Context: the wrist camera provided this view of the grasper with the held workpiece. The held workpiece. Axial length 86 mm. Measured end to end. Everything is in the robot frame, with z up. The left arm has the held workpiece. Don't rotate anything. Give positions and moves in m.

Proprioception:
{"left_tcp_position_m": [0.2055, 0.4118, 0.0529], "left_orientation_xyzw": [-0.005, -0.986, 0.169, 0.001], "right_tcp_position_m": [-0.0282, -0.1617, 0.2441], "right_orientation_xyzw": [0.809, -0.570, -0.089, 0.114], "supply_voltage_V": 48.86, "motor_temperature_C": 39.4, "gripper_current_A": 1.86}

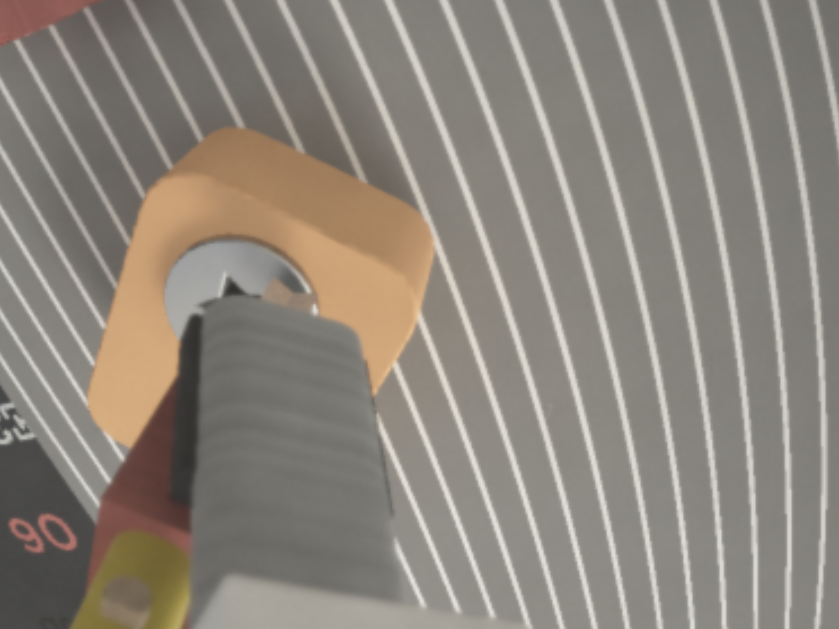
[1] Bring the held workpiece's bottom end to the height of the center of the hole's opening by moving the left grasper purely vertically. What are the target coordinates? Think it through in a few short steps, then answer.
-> Now at [0.2055, 0.4118, 0.0529]
Move by [0.0000, 0.0000, -0.0044]
x: 0.2055 + 0.0000 = 0.2055
y: 0.4118 + 0.0000 = 0.4118
z: 0.0529 - 0.0044 = 0.0485
So: [0.2055, 0.4118, 0.0485]
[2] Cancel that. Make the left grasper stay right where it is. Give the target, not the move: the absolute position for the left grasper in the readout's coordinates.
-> [0.2055, 0.4118, 0.0529]
